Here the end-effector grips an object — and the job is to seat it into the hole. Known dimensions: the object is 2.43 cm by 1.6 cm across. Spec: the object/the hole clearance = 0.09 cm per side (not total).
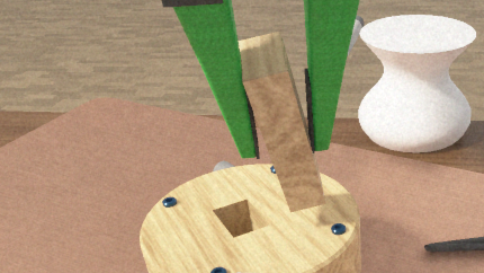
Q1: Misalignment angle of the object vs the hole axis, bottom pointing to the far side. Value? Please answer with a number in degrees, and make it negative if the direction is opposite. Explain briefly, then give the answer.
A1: If it were straight, the object would be seen about 59° from end-on
It's seen about 45° from end-on
Its top leans 59 - 45 = 14° to the near side, so its bottom points to the far side
=> 14
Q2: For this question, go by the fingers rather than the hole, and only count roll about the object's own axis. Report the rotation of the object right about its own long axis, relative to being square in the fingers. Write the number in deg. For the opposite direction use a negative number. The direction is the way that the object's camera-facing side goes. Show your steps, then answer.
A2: Across its bottom, its midline runs from (288, 193) to (321, 185)
Square in the fingers, that would run from (288, 192) to (321, 185)
So it's rolled about 1° right
=> 1
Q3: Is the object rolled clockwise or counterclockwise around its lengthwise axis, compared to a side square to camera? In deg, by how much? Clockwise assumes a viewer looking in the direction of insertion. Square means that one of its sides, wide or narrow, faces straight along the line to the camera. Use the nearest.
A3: 5 degrees clockwise
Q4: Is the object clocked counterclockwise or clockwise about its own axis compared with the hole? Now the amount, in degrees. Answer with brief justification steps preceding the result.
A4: Across its bottom, its midline runs from (288, 193) to (321, 185)
Matched to the hole, that would run from (290, 197) to (319, 181)
So it's rolled about 22° clockwise
=> 22 degrees clockwise
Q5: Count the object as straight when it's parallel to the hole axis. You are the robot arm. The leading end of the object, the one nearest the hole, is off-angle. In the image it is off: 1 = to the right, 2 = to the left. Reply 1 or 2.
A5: 1
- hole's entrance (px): (240, 217)
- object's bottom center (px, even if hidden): (305, 189)
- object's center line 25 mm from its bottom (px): (291, 148)
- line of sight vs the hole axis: 57 degrees
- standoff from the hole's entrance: 14.5 mm
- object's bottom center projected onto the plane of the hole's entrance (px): (307, 216)
